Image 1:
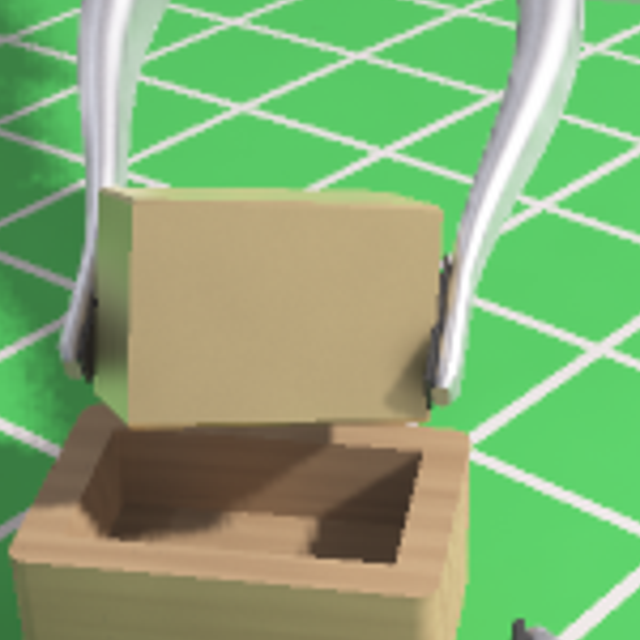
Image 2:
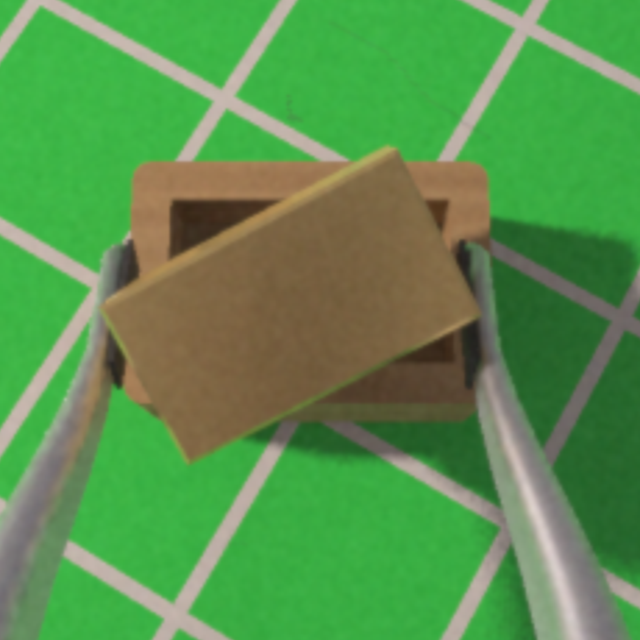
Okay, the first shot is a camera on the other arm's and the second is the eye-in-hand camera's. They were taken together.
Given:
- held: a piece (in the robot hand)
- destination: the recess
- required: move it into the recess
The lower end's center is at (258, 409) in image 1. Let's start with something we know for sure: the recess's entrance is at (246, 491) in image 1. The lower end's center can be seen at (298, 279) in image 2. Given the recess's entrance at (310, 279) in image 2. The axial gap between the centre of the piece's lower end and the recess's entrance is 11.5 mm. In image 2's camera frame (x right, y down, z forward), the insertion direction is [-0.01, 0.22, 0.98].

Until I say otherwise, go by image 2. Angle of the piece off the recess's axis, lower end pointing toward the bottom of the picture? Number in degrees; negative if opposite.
-22
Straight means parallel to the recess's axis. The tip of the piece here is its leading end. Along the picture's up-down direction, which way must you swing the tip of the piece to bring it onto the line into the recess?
Downward
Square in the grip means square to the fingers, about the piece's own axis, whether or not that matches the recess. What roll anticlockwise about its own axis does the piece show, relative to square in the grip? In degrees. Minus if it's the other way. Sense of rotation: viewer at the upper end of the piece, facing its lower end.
28
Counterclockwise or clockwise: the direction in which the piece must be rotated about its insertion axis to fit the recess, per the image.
clockwise
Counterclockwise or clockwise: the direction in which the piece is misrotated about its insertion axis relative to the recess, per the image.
counterclockwise
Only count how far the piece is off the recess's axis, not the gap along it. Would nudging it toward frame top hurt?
No
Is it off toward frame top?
No
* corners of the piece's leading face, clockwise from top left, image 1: (99, 397), (371, 393), (423, 423), (130, 429)
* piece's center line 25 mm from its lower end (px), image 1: (266, 223)
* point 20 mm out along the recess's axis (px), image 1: (238, 365)
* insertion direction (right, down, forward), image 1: [0.04, 0.74, 0.67]
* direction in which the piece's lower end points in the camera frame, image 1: [-0.04, 0.93, 0.36]
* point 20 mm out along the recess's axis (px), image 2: (307, 244)
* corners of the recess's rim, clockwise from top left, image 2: (170, 198), (450, 198), (454, 363), (165, 363)
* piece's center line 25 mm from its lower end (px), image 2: (291, 306)
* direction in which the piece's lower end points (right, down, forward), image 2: [0.00, -0.16, 0.99]
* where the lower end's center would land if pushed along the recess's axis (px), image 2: (300, 297)
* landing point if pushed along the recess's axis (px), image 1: (262, 480)
